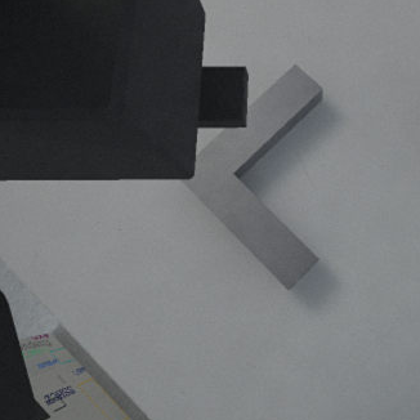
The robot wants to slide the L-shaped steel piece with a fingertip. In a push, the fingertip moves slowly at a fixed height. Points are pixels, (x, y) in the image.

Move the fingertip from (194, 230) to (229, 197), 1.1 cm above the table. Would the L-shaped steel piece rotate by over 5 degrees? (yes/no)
no
